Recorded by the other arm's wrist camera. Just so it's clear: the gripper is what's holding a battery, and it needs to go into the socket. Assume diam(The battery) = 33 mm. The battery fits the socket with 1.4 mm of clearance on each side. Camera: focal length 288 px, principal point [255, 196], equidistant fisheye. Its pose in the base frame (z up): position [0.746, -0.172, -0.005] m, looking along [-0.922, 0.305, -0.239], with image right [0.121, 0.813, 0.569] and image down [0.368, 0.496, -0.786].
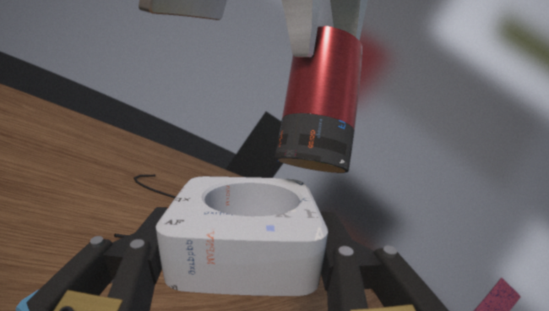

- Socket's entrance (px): [252, 195]
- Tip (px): [311, 166]
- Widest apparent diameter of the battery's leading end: 75 px
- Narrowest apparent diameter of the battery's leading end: 10 px
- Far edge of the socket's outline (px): [257, 180]
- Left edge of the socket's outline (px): [206, 192]
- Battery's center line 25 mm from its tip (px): [320, 112]
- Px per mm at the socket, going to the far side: 1.0
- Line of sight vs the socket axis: 69.1°
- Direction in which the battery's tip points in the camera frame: [-0.18, 0.98, 0.01]
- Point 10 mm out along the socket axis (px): [252, 169]
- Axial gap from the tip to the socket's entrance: 6.7 mm
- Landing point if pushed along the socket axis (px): [310, 180]
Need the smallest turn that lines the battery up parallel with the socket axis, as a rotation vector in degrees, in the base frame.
[12, 16, 11]
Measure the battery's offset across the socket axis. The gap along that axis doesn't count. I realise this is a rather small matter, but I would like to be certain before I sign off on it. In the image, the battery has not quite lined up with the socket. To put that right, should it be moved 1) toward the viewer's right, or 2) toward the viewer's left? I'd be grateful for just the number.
2
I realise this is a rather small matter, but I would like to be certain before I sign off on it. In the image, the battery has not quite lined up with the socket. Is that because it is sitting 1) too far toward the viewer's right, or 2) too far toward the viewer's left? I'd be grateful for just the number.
1
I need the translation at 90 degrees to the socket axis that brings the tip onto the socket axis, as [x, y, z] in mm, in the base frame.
[16.5, -23.2, -15.2]
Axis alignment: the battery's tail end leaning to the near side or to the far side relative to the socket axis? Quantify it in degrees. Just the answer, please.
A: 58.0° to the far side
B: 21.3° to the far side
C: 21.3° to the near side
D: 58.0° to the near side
B
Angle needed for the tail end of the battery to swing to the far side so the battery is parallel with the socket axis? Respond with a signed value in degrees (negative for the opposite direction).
-21.3
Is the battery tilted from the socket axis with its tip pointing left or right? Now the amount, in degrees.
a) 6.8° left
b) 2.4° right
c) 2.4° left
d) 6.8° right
a
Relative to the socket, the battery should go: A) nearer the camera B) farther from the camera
A
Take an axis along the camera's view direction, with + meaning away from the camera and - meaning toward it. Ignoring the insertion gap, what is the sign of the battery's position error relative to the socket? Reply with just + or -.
+
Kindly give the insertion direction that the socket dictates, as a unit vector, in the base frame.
[0.01, 0.55, -0.83]
